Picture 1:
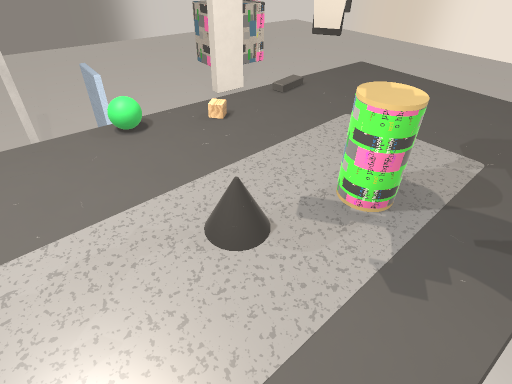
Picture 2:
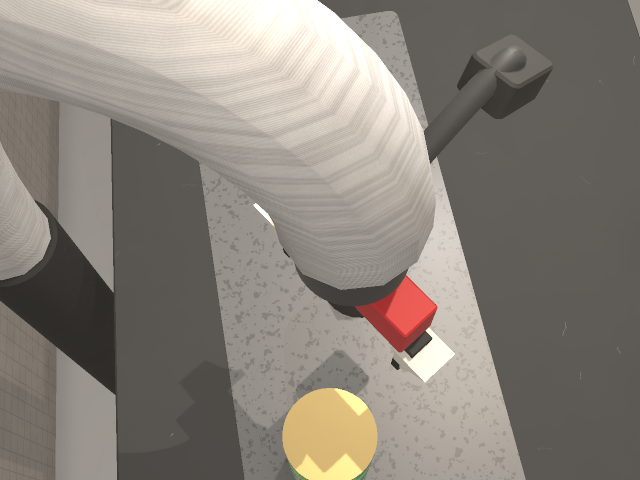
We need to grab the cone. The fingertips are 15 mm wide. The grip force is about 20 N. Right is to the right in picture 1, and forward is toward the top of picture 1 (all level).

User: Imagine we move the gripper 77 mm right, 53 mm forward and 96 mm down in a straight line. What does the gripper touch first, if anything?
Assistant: The can
